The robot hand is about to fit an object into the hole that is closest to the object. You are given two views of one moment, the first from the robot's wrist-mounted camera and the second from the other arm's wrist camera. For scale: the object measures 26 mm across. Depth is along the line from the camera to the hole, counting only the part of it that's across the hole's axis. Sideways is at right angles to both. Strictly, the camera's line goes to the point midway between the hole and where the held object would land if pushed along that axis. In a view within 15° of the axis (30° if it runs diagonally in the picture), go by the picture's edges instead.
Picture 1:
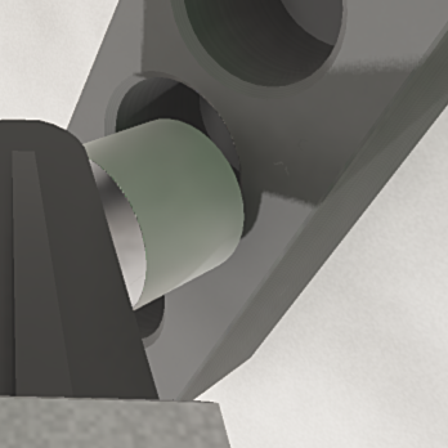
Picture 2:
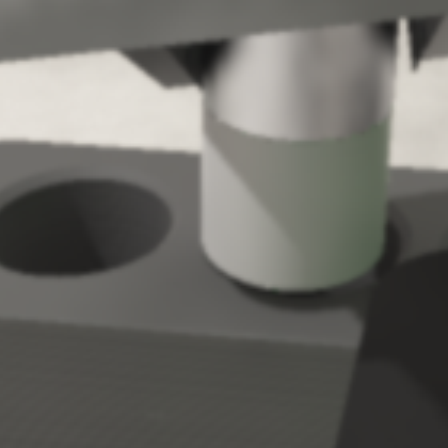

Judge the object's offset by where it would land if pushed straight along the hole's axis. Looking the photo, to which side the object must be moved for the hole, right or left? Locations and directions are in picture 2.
Right

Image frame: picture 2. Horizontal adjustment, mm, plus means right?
2.1 mm

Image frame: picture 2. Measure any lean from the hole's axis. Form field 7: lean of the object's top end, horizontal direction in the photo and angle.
Right, 4°

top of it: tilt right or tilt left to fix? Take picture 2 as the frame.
left

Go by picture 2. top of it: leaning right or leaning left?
right

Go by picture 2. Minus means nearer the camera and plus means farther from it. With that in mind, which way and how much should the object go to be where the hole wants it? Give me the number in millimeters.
+6.5 mm
